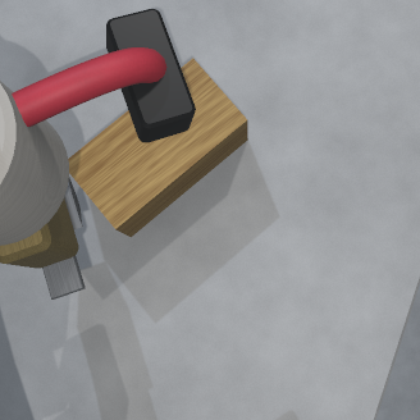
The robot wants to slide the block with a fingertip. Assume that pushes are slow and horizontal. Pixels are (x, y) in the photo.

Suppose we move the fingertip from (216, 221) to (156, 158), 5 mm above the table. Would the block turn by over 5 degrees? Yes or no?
Yes
